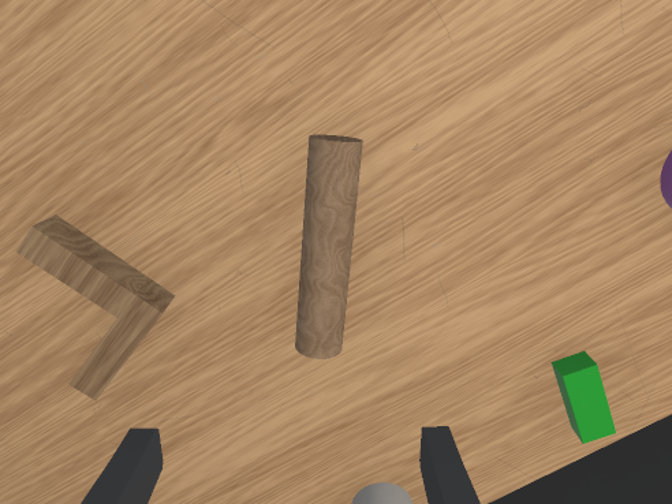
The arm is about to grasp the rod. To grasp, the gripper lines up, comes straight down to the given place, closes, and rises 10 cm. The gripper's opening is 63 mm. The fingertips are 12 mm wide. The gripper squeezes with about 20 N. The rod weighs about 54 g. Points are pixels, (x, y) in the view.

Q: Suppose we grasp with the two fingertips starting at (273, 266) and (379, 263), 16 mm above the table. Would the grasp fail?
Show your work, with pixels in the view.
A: Way in: clear.
The fingers overlap it by 14 mm from their tips.
Width at the pads: 30 mm
Once gripped, the pads press on it about 10° from head-on.
Weight: about 54 g
Center of mass: (326, 249), 9 mm horizontally from the middle of where it's gripped
The pads can hold that.
Answer: No.
